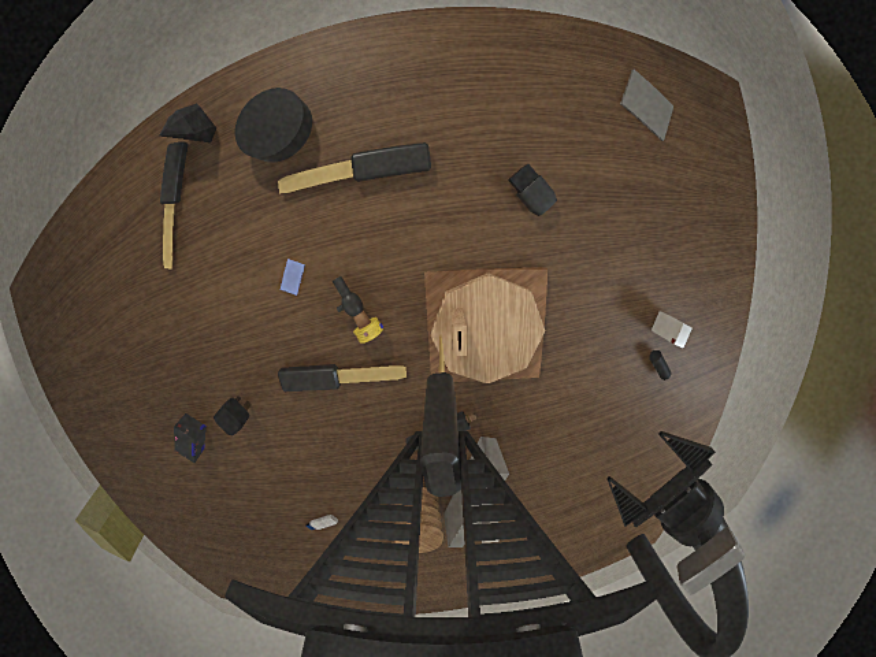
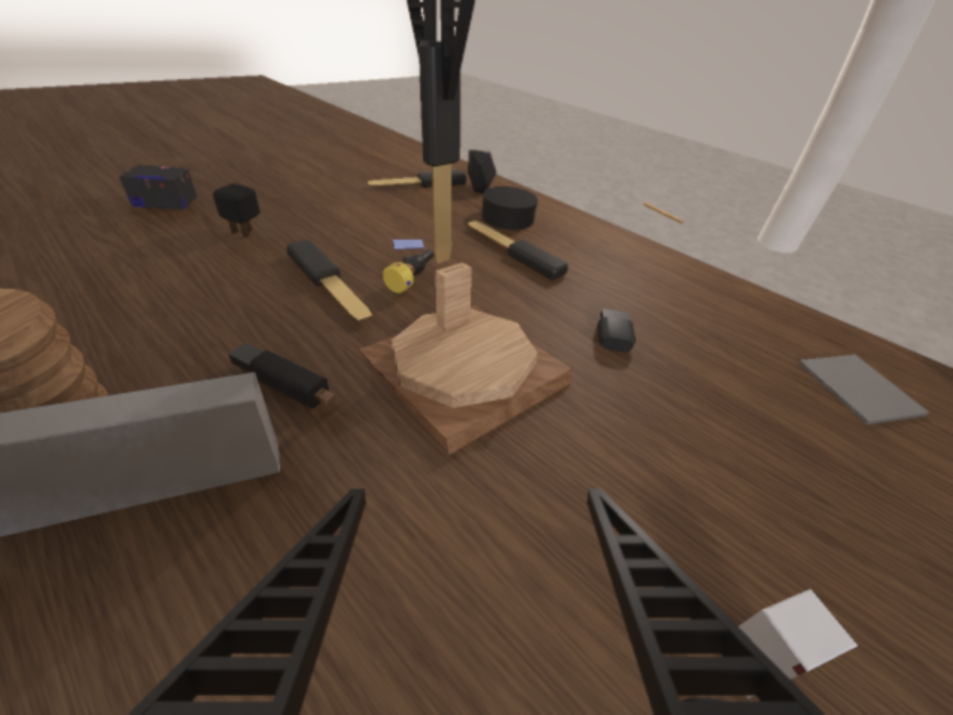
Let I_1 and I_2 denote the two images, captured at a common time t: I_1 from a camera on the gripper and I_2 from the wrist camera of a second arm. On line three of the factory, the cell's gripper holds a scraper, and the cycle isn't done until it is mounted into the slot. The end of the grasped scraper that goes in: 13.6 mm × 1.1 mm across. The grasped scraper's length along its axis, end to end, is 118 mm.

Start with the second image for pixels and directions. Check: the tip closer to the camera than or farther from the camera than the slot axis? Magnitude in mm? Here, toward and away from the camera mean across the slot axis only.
10 mm farther

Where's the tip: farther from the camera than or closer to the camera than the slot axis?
farther

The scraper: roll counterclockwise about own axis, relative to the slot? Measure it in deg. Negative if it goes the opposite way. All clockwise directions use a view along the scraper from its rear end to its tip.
4.8

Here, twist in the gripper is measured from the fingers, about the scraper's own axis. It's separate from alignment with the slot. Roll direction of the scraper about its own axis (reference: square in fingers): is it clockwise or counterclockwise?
counterclockwise

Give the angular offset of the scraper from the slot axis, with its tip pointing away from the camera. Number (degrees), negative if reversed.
0.0

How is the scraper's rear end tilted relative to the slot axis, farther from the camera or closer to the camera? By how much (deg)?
0.0°

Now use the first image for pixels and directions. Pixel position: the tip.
(441, 341)

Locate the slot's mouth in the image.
(459, 341)

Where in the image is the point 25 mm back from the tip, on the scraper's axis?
(441, 358)

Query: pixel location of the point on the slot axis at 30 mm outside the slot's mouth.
(462, 361)

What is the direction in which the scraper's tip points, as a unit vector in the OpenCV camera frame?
[0.00, -0.40, 0.92]

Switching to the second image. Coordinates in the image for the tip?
(443, 261)

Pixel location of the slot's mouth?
(453, 269)

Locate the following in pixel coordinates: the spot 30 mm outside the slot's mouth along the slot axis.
(453, 223)

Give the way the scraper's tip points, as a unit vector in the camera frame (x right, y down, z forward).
[-0.03, 0.80, 0.60]

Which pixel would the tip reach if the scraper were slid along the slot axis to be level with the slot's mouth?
(443, 262)

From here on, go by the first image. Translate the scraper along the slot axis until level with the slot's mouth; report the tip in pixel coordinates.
(441, 341)
